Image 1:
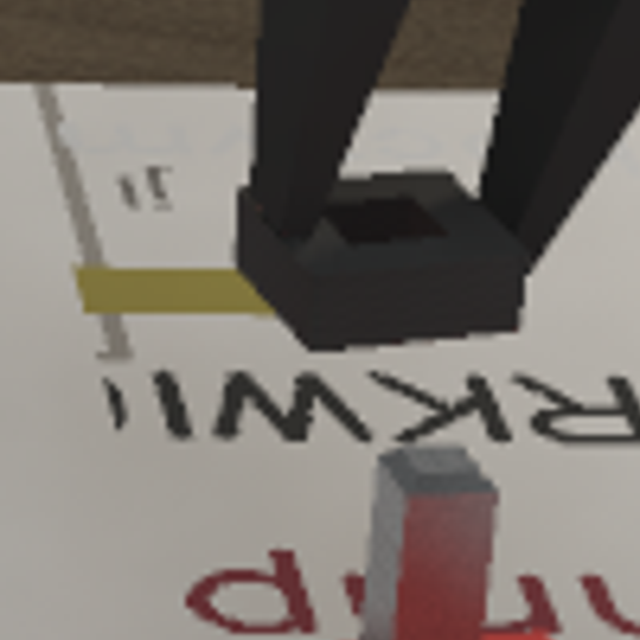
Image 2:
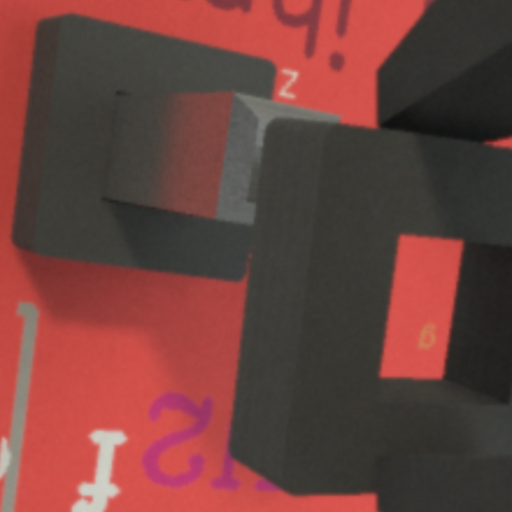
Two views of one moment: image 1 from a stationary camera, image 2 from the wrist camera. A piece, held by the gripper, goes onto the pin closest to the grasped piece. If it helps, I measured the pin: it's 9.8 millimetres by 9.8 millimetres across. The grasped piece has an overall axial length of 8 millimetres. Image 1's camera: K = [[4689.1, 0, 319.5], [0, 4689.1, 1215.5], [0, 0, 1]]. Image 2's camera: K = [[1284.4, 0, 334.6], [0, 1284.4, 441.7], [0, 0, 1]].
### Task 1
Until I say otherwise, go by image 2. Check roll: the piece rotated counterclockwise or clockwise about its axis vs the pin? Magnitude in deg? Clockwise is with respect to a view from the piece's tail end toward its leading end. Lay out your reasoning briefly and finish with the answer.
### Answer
Across its leading end, its midline runs from x=368, y=460 to x=414, y=136
Matched to the pin, that would run from x=361, y=459 to x=422, y=137
So it's rolled about 3° counterclockwise
Answer: 3 degrees counterclockwise

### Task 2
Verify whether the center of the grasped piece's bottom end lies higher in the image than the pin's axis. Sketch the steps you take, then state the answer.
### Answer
Leading end at x=390, y=302, pin at x=289, y=167
Gap along the axis ≈ 17.7 mm
Pushed straight on, it lands at x=275, y=273
Its miss has a component of 107.1 px down in the image
Scale that way ≈ 12.73 px/mm
Offset = 107.1 / 12.73 = 8.4 mm
Answer: no
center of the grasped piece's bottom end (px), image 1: x=376, y=298
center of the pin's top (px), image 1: x=439, y=458
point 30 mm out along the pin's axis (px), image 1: x=469, y=175
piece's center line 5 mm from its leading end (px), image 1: x=379, y=250
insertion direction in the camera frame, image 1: [-0.08, 0.83, 0.55]
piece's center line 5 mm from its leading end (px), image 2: x=430, y=315
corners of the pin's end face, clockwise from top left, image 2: x=259, y=118, x=330, y=133, x=317, y=214, x=246, y=202
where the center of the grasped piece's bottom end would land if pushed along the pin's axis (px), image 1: x=360, y=463

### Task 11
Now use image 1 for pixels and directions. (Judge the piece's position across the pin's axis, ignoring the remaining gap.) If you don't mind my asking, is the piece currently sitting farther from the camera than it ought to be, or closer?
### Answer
closer

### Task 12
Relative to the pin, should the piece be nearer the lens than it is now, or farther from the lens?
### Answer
Farther
